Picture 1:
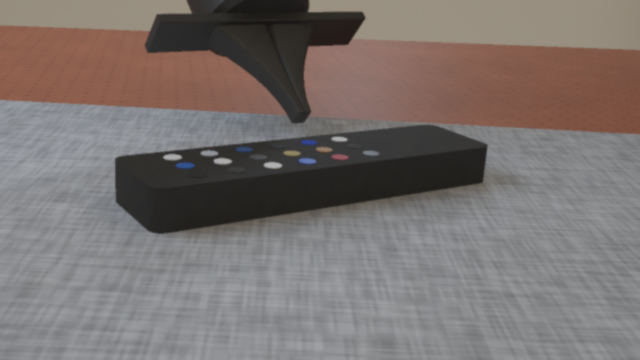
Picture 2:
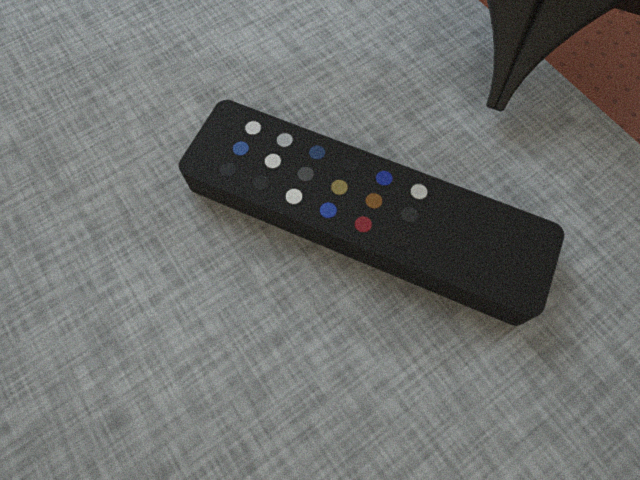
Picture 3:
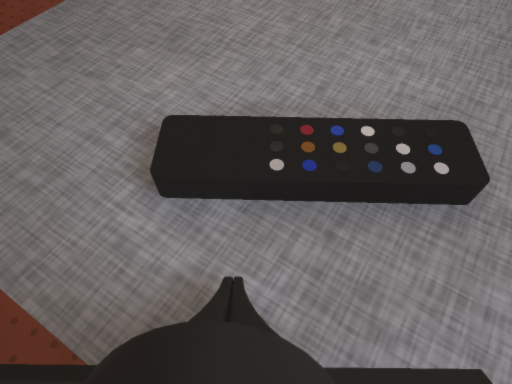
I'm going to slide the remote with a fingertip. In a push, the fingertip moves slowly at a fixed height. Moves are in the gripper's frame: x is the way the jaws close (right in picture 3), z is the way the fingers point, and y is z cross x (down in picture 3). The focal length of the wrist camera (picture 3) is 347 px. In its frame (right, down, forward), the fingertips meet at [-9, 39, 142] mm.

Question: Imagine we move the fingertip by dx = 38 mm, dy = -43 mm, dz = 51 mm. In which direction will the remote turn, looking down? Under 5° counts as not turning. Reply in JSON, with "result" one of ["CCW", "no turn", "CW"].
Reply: {"result": "no turn"}

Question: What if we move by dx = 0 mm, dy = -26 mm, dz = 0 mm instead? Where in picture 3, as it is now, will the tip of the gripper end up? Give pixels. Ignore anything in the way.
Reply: [232, 227]

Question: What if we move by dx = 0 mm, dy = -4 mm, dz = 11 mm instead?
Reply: [235, 264]
